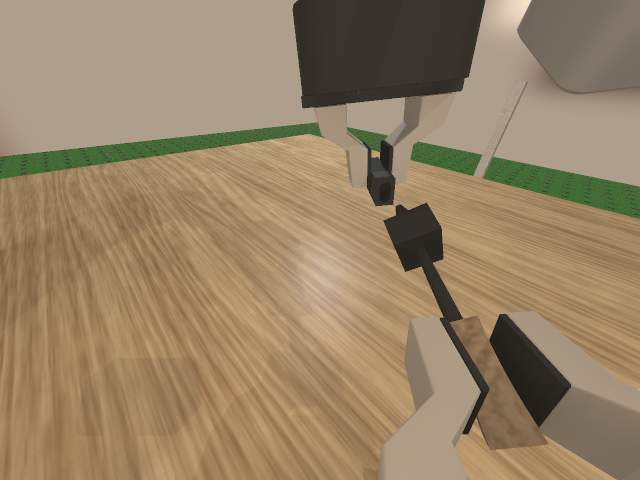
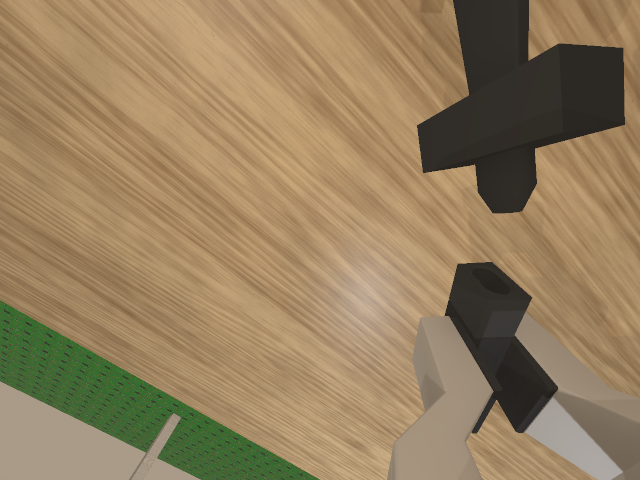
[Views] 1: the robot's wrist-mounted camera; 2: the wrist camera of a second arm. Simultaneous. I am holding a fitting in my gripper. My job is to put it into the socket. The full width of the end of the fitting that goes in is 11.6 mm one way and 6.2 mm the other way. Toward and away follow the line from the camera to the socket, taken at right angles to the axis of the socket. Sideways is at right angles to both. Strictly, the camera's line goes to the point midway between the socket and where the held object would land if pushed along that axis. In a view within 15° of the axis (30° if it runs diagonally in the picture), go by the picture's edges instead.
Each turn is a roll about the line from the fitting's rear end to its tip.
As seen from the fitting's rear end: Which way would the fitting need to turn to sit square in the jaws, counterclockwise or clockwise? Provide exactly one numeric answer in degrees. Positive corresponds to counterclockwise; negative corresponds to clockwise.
-22

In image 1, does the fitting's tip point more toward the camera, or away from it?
away

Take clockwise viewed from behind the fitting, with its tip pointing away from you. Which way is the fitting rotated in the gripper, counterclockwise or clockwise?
counterclockwise
